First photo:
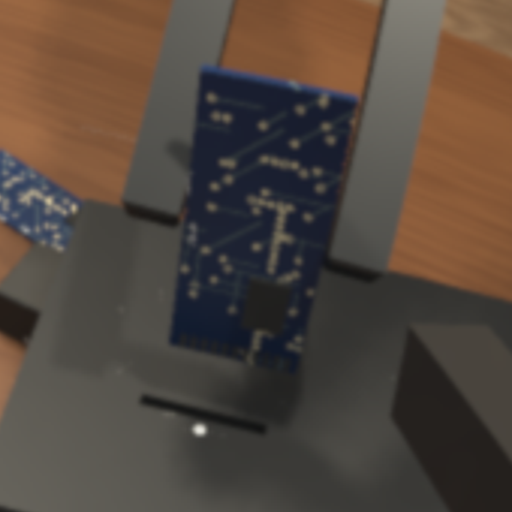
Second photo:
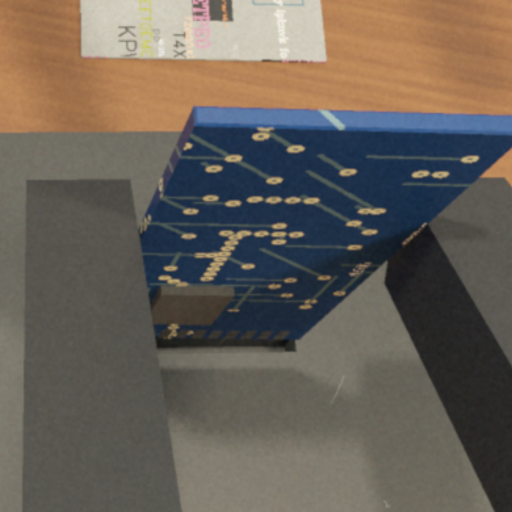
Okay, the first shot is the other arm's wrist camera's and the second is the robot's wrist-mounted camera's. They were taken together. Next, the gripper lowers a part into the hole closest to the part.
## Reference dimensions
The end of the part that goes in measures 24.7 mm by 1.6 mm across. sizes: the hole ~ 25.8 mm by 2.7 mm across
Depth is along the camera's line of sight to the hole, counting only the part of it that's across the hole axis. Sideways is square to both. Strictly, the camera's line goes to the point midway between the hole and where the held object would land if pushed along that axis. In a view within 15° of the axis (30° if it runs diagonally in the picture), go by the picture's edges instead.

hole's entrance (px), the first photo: [203, 414]
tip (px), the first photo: [232, 357]
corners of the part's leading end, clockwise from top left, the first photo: [170, 339], [296, 369], [295, 375], [168, 345]
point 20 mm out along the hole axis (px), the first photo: [218, 350]
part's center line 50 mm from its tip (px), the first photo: [270, 141]
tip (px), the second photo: [197, 332]
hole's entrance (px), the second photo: [199, 343]
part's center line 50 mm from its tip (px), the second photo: [317, 177]
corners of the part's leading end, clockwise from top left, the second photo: [95, 324], [298, 327], [299, 340], [96, 337]
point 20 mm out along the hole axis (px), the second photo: [225, 291]
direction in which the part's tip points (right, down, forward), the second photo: [-0.07, 0.32, 0.94]
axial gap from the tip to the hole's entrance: 15 mm
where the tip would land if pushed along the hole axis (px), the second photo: [180, 368]
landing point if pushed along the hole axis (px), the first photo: [220, 404]
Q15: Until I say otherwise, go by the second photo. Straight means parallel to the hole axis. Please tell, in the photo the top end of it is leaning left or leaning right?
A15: right
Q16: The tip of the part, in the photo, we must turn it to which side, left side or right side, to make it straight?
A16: right
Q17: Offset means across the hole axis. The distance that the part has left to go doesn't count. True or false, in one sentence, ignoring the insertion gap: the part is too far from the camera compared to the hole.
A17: False, it is not too far from the camera.
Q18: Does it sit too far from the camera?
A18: No.
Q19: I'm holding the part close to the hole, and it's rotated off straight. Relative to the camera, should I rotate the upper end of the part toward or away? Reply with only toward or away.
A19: away
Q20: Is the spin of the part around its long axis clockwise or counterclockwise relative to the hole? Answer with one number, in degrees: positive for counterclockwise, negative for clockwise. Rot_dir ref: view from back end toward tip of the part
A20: -1.1
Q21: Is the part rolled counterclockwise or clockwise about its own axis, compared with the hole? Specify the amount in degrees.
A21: clockwise, 1.1 degrees
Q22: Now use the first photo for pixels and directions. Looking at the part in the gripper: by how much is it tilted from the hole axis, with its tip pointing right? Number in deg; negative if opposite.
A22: 2.2
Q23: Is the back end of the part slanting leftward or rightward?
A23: It slants leftward.
